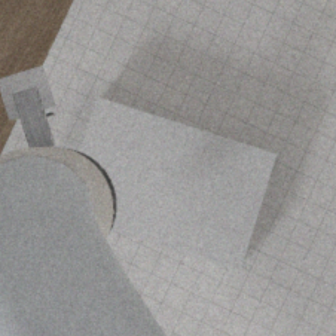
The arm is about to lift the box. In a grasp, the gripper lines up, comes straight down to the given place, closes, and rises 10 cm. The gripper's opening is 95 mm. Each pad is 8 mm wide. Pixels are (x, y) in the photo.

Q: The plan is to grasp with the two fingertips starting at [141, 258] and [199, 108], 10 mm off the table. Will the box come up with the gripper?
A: Yes
